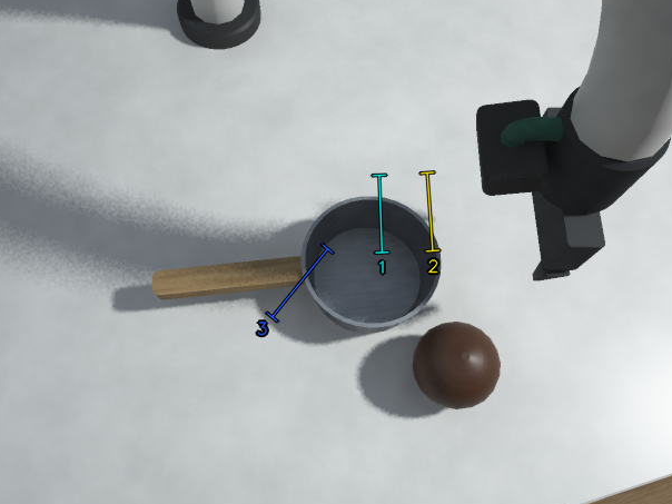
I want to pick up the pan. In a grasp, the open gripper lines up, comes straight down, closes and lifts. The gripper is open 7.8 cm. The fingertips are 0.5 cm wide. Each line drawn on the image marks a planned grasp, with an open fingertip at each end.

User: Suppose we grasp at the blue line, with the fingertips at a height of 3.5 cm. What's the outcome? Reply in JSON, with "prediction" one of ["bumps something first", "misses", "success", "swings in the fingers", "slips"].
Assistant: {"prediction": "swings in the fingers"}
